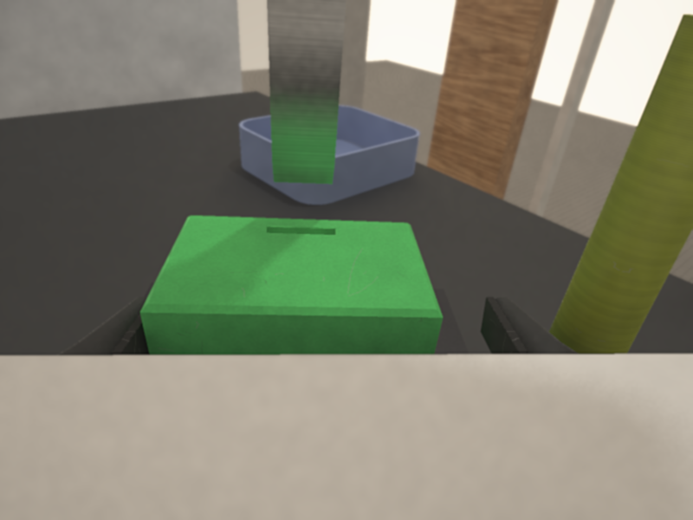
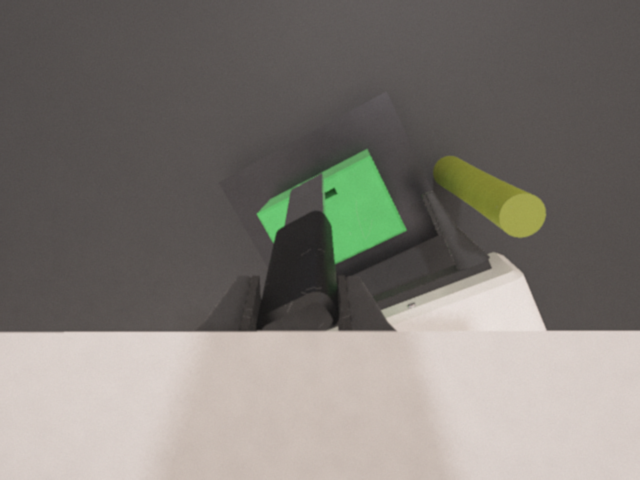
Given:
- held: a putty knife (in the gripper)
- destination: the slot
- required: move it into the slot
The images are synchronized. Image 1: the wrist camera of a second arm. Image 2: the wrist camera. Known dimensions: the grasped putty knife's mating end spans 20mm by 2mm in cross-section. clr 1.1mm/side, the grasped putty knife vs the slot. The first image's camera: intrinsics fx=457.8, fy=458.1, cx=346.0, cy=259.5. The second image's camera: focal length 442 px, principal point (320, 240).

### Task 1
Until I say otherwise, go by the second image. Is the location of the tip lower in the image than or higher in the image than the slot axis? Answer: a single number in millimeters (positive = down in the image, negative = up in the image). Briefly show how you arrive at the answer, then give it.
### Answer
Tip at (307, 182), slot at (319, 199)
Gap along the axis ≈ 11.0 mm
Pushed straight in, it lands at (308, 179)
Its miss has a component of 19.8 px up in the image
Scale that way ≈ 1.69 px/mm
Offset = 19.8 / 1.69 = 11.7 mm
Answer: -11.7
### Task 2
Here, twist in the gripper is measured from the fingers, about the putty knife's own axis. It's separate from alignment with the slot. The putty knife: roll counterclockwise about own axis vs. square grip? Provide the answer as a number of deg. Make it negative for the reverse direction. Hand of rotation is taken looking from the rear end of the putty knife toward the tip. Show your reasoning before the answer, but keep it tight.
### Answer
Across its tip, its midline runs from (292, 190) to (322, 173)
Square in the fingers, that would run from (289, 181) to (324, 182)
So it's rolled about 30° counterclockwise
Answer: 30
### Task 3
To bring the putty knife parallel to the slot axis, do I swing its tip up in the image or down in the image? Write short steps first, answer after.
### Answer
Tip at (307, 182)
50 mm back along its center line: (304, 213)
If it were straight, that would be at (296, 198)
The difference has a component of 14.6 px down in the image
At about 2.17 px/mm, that's 14.6 / 2.17 = 6.7 mm
Its rear end leans asin(6.7 / 50) = 8° that way, so its tip points up in the image
Answer: down
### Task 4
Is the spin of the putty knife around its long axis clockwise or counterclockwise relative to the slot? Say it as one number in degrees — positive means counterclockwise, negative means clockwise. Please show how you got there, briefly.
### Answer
Across its tip, its midline runs from (292, 190) to (322, 173)
Matched to the slot, that would run from (291, 189) to (322, 174)
So it's rolled about 1° counterclockwise
Answer: 1
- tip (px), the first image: (303, 182)
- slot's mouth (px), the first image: (301, 230)
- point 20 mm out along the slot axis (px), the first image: (302, 172)
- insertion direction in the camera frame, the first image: [-0.07, 0.84, 0.54]
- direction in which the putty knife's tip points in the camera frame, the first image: [-0.08, 0.74, 0.66]
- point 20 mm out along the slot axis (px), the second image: (316, 206)
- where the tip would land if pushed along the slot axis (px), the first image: (302, 211)
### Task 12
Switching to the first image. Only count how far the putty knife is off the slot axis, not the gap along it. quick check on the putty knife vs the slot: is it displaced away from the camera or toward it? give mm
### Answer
away from the camera, 13.1 mm
